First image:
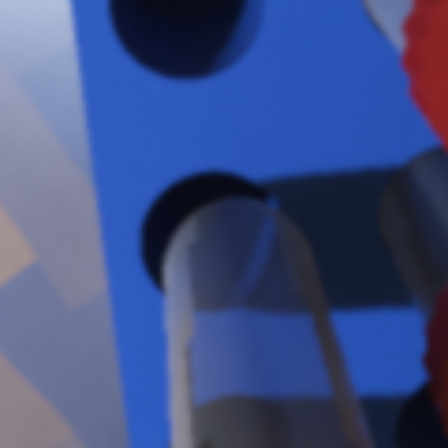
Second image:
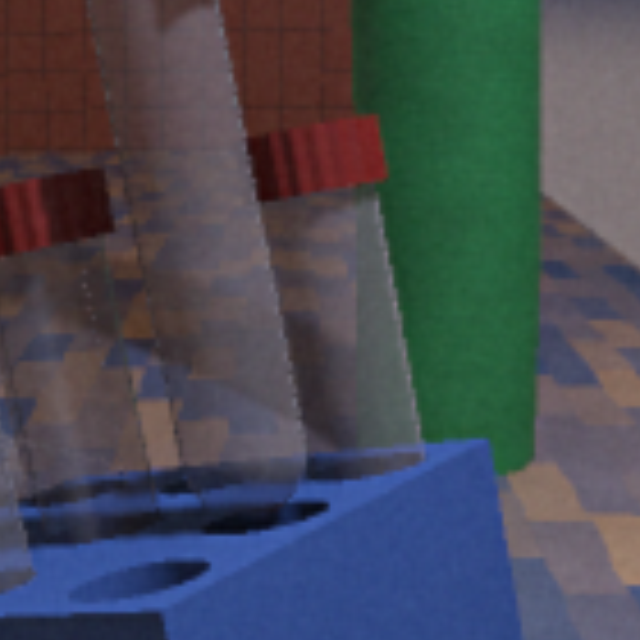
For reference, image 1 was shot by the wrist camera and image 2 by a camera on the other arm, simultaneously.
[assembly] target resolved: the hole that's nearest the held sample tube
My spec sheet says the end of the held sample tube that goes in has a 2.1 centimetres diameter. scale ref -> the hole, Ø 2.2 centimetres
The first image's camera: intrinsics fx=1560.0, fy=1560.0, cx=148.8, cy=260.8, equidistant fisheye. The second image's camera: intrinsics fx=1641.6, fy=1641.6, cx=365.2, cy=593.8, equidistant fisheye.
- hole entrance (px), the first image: (213, 242)
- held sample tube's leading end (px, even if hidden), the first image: (235, 250)
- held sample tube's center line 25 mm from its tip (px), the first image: (245, 309)
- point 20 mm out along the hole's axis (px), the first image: (219, 288)
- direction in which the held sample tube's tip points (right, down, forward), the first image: [0.00, -0.32, 0.95]
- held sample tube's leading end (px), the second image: (256, 515)
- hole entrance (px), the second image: (265, 517)
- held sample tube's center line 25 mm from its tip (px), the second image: (226, 370)
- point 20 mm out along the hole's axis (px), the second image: (242, 400)
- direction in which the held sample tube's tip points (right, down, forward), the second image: [0.19, 0.95, 0.24]
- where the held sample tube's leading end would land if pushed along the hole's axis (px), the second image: (256, 516)
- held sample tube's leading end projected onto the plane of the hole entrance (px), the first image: (235, 250)

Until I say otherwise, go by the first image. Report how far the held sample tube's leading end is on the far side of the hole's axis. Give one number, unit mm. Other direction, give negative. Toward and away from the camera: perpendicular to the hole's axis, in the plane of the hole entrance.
1.7

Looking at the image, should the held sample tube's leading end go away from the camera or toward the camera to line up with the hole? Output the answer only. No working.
toward
